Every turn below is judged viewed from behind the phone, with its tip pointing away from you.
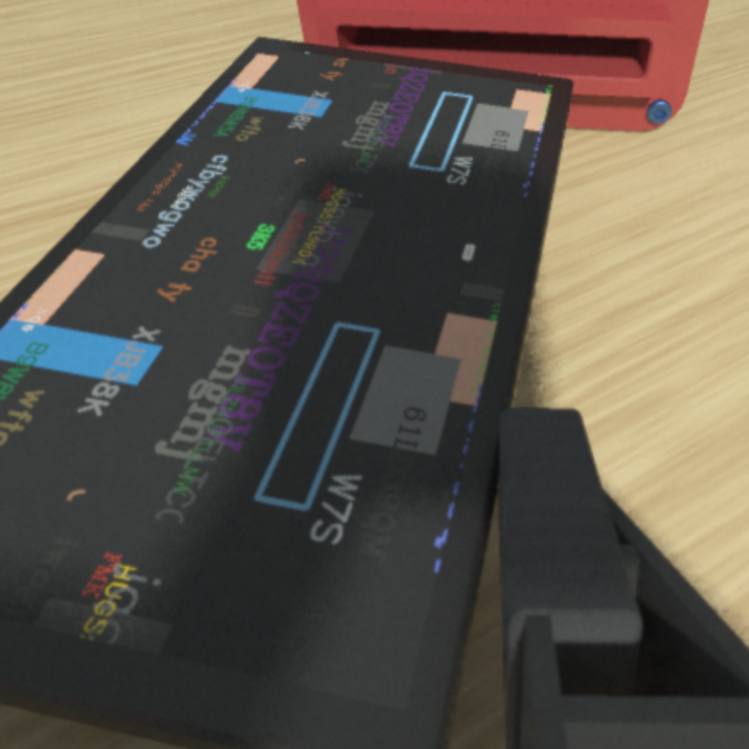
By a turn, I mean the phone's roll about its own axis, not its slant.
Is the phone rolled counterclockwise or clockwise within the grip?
Clockwise
